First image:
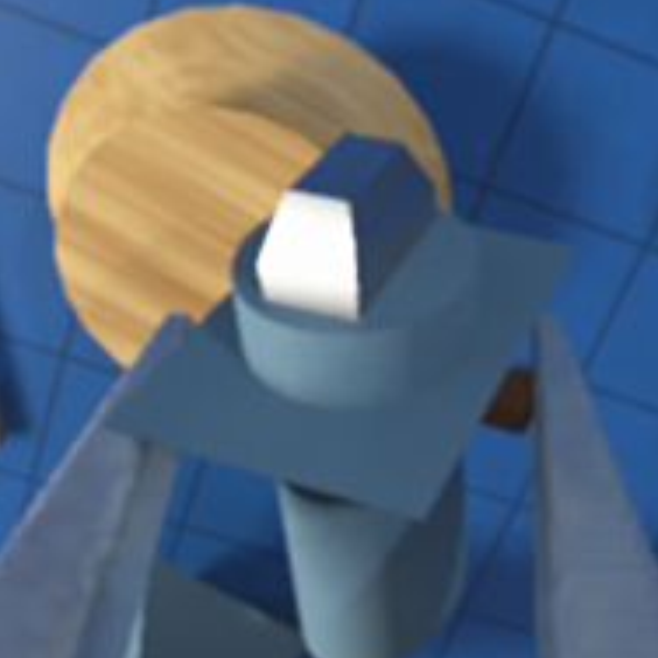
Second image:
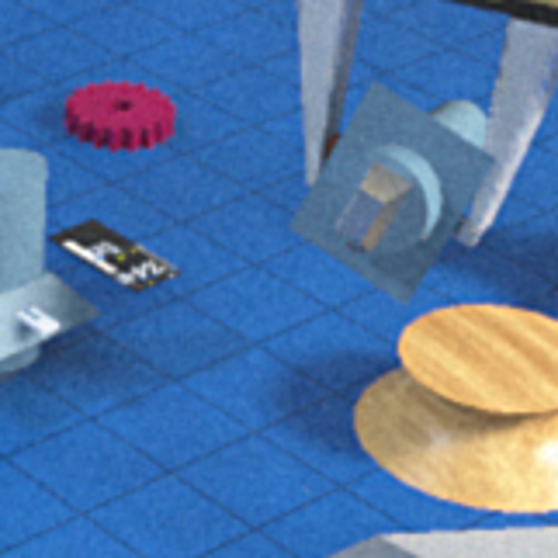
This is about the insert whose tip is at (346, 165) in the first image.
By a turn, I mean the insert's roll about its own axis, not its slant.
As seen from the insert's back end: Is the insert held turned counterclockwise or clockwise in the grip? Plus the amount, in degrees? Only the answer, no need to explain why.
Counterclockwise, 20°
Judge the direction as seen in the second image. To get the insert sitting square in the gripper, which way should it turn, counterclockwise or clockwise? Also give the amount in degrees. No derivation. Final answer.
Counterclockwise, 20°
